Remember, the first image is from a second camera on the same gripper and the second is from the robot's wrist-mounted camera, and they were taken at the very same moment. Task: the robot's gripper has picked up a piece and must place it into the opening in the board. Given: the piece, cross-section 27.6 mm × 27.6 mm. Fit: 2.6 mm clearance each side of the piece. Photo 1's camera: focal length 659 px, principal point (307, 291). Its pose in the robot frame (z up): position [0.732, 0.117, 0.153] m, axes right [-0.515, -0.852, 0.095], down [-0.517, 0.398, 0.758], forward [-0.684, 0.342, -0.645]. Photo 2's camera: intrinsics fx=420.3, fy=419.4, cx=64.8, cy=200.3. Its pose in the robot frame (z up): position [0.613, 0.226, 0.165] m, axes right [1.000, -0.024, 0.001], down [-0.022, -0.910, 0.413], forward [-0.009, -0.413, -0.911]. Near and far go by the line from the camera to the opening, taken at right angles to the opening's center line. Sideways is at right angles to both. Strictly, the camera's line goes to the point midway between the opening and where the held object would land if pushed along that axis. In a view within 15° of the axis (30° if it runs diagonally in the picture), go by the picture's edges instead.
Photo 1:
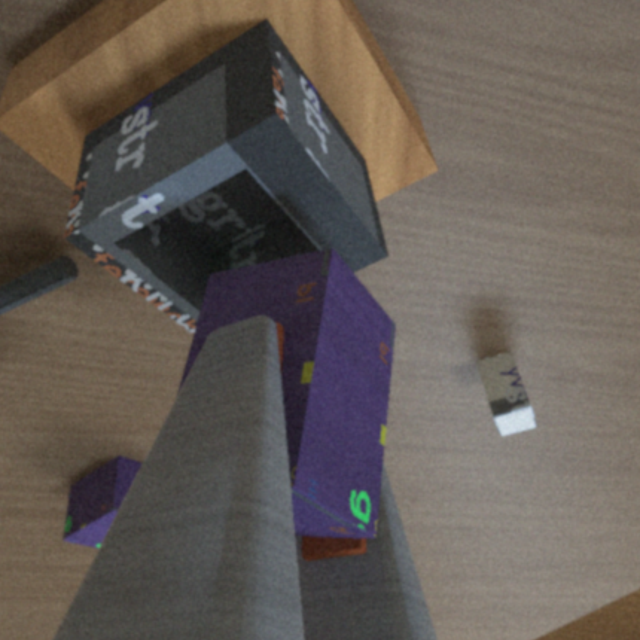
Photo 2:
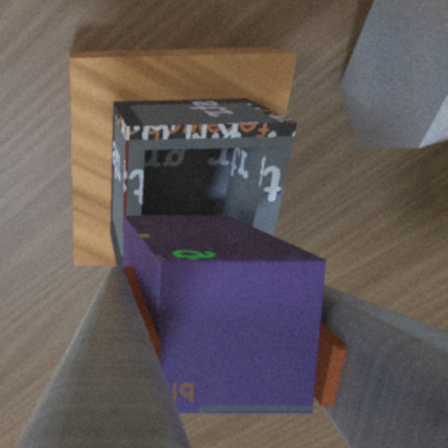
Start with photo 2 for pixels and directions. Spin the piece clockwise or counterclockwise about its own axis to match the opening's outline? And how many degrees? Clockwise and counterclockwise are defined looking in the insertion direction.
1° counterclockwise
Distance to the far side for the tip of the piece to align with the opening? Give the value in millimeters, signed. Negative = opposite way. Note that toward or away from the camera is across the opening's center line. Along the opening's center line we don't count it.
-6
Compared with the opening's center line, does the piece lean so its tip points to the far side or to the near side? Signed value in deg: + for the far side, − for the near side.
14
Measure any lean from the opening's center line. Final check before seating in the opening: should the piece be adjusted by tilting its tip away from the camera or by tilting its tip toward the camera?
It should be adjusted by tilting its tip 14° toward the camera.
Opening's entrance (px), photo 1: (227, 254)
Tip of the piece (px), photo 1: (305, 298)
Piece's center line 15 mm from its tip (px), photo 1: (293, 365)
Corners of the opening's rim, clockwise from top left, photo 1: (112, 243), (246, 168), (332, 264), (212, 322)
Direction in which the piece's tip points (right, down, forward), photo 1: [0.15, -0.84, 0.52]
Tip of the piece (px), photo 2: (174, 265)
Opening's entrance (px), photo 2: (199, 203)
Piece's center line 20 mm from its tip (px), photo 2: (196, 291)
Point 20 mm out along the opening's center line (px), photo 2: (223, 238)
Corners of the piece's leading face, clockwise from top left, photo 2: (123, 215), (228, 215), (222, 314), (121, 314)
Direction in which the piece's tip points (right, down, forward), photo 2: [0.00, -0.14, 0.99]
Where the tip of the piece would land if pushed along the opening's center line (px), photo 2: (164, 242)
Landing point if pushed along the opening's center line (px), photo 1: (300, 253)
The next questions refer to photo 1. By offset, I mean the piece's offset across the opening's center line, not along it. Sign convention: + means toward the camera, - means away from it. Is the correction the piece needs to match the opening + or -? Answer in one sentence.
The correction is +.
